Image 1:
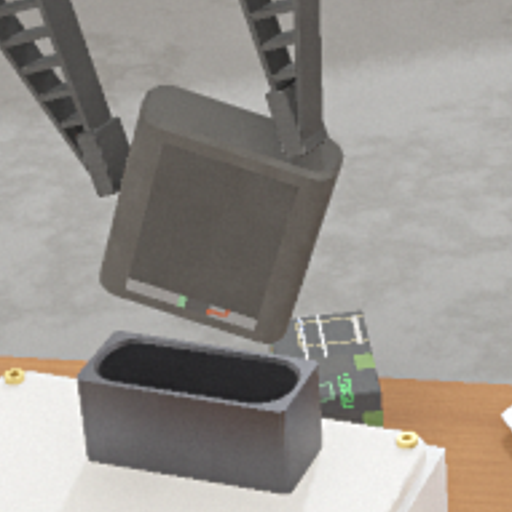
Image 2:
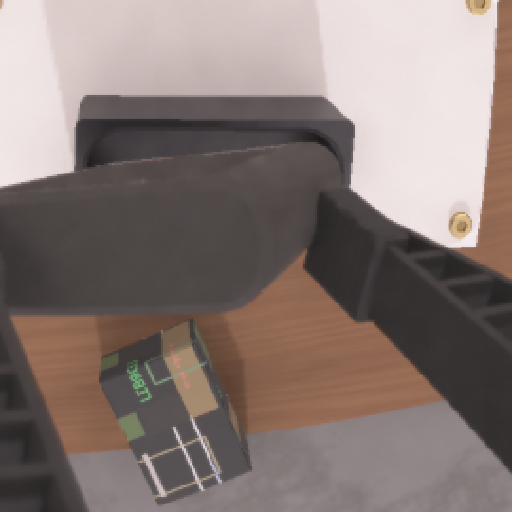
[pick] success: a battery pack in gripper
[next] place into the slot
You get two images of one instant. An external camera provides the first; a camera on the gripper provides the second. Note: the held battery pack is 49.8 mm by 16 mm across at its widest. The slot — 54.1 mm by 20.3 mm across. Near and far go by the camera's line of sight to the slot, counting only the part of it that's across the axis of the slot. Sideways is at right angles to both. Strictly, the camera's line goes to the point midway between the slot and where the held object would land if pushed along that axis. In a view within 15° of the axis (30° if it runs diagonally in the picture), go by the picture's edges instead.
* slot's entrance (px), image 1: (196, 370)
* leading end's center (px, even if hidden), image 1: (193, 301)
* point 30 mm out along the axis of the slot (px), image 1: (186, 271)
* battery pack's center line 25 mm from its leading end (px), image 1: (213, 235)
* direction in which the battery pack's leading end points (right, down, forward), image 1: [-0.26, 0.68, 0.69]
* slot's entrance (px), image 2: (214, 180)
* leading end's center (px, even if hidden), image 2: (210, 196)
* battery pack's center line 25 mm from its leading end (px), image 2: (168, 214)
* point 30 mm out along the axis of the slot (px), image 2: (229, 227)
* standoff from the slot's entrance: 23.9 mm
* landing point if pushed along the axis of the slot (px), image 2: (200, 162)
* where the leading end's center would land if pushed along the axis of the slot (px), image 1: (201, 379)
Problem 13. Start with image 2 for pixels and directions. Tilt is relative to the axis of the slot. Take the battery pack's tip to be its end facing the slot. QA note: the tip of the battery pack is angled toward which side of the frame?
Right
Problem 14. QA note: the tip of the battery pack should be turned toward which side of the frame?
Left
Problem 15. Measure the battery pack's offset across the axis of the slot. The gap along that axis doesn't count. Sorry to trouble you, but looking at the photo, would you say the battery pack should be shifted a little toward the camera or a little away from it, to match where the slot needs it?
away
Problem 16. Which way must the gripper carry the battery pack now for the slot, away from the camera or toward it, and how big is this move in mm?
Away from the camera, 4.6 mm.
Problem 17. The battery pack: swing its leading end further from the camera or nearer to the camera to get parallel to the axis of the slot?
nearer
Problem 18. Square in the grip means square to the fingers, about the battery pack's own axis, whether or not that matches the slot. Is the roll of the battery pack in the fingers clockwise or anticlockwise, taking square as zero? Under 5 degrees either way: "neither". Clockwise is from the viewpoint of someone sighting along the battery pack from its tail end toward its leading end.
anticlockwise
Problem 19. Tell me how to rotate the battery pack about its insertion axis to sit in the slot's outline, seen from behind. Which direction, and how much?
Clockwise, 10 degrees
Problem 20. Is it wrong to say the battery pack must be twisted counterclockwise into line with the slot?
Yes
